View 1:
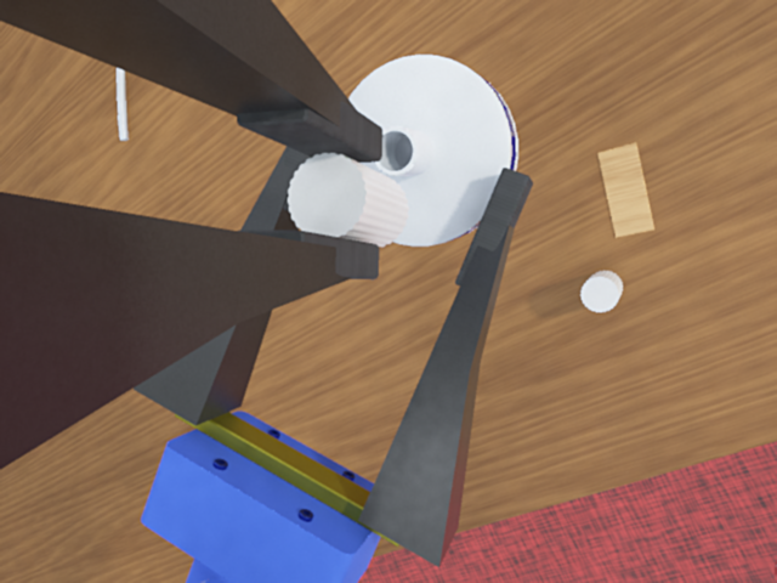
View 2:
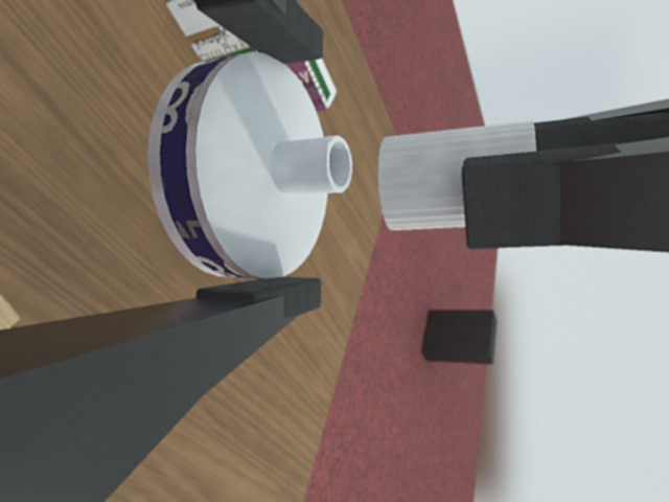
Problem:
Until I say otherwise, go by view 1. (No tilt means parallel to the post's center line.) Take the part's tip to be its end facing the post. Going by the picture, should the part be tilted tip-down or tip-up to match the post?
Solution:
tip-up

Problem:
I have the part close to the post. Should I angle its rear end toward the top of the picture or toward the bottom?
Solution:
Bottom

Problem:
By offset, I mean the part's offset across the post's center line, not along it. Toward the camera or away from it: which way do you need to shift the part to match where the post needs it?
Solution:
Away

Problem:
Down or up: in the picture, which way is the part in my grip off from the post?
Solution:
down

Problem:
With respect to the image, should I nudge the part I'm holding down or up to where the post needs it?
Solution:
up

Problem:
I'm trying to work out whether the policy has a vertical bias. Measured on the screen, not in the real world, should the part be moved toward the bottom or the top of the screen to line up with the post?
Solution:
Top
